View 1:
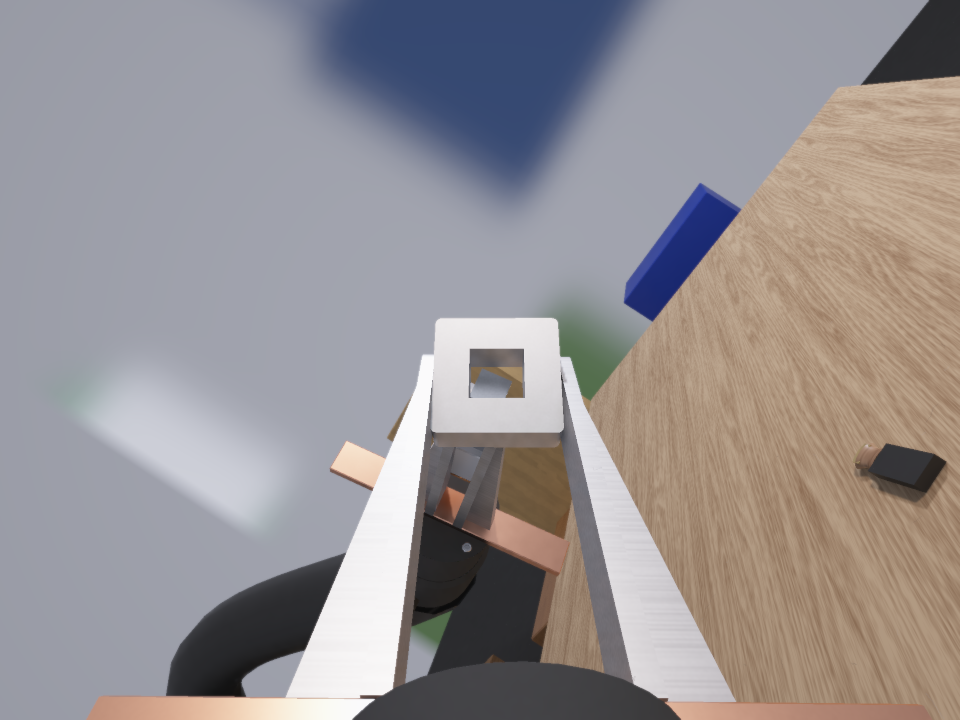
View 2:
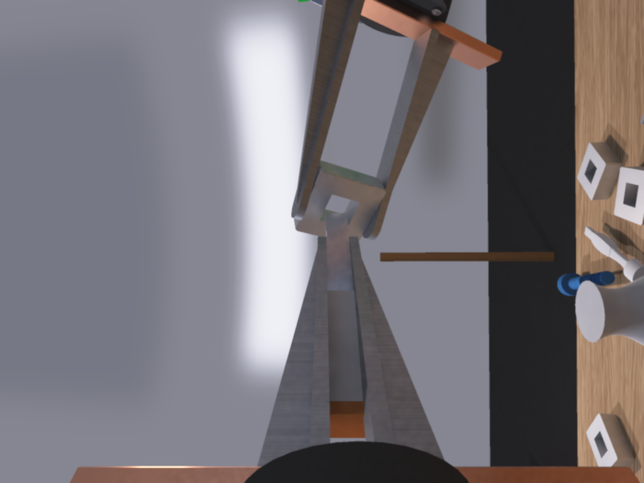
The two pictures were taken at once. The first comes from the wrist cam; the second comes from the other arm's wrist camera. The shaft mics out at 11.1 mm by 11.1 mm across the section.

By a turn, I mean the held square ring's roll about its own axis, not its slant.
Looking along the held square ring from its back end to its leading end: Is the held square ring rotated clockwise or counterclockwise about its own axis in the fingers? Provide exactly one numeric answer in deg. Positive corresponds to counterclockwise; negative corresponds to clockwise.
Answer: 0
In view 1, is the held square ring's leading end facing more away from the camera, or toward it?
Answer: Away
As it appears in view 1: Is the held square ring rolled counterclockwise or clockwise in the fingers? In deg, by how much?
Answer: 0°
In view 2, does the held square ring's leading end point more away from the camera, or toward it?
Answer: Toward
